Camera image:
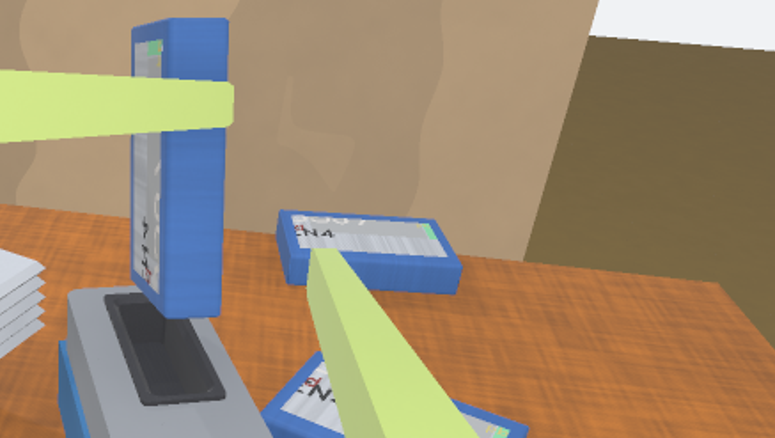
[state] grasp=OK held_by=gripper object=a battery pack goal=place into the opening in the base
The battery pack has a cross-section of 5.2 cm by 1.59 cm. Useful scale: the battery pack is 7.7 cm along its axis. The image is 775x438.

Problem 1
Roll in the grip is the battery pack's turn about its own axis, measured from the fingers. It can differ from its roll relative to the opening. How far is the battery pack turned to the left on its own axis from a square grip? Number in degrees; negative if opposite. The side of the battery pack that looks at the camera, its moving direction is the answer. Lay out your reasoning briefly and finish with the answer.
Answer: Across its leading end, its midline runs from [147, 297] to [196, 295]
Square in the fingers, that would run from [147, 297] to [195, 295]
So it's rolled about 2° to the left
Final answer: +2
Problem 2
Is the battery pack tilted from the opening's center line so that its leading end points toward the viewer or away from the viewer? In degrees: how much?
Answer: Toward, 16°
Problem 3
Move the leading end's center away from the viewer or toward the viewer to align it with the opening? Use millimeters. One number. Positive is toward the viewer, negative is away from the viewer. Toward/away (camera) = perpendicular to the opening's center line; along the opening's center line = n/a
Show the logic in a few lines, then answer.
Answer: Leading end at [171, 296], opening at [160, 340]
Gap along the axis ≈ 17.4 mm
Pushed straight in, it lands at [167, 346]
Its miss has a component of 4.9 px toward the viewer
Scale that way ≈ 1.76 px/mm
Offset = 4.9 / 1.76 = 2.8 mm
Final answer: -2.8
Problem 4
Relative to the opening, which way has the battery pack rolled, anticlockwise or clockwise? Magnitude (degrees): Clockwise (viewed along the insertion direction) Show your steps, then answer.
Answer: Across its leading end, its midline runs from [147, 297] to [196, 295]
Matched to the opening, that would run from [147, 297] to [195, 295]
So it's rolled about 2° clockwise
Final answer: Clockwise, 2°
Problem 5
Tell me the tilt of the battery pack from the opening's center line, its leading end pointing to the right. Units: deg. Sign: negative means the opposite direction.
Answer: +4
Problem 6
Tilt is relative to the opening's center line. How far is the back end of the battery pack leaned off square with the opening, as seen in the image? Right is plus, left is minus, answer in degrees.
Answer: -4°
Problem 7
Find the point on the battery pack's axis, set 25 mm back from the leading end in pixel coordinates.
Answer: [173, 211]
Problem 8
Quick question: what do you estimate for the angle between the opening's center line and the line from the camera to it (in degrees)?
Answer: 58°
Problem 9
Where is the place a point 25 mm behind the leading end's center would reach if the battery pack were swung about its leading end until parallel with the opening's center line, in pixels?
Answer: [178, 218]
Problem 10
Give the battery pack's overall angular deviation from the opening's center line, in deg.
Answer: 16°
